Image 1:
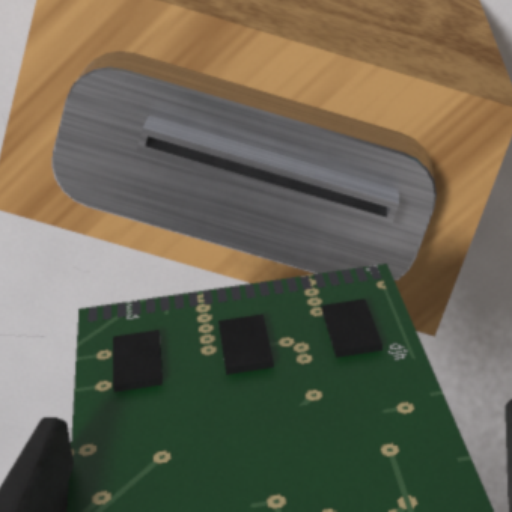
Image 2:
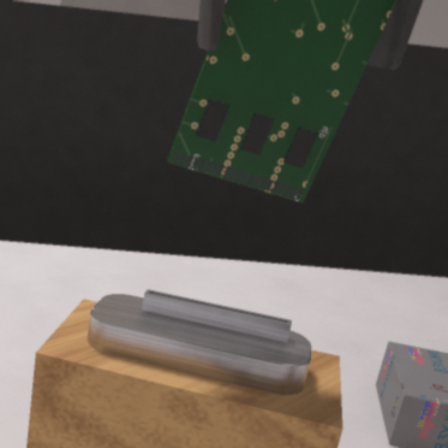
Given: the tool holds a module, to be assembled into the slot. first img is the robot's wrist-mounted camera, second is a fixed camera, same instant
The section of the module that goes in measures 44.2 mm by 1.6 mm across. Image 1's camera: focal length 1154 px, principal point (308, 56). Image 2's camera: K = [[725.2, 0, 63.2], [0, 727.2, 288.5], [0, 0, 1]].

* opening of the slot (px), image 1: (268, 177)
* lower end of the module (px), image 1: (235, 289)
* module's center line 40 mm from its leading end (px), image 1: (270, 479)
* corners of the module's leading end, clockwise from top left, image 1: (80, 307), (384, 262), (385, 272), (82, 317)
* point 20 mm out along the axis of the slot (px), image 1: (258, 227)
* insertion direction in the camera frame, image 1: [0.04, -0.30, 0.95]
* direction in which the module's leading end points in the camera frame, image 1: [-0.15, -0.34, 0.93]
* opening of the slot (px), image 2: (216, 306)
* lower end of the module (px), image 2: (235, 182)
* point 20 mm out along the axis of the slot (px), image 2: (228, 247)
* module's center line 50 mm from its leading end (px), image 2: (306, 12)
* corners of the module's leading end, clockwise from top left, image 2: (168, 161), (300, 201), (302, 202), (168, 162)
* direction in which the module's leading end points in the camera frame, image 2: [-0.29, 0.87, 0.40]
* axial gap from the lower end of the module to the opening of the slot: 40.6 mm
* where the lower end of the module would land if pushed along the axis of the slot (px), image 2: (212, 305)
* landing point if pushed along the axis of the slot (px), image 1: (259, 176)

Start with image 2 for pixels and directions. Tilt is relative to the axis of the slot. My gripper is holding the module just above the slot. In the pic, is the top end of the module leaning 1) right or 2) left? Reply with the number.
1

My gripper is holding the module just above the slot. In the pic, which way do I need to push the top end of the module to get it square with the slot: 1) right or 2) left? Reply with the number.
2

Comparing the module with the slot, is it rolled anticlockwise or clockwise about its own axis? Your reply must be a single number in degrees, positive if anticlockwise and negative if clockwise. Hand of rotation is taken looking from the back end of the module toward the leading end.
+21.2

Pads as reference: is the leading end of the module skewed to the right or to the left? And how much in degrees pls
left, 11.2°

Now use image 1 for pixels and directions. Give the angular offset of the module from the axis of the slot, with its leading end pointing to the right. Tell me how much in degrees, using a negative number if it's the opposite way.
-11.6

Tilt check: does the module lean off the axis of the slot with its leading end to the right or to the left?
left
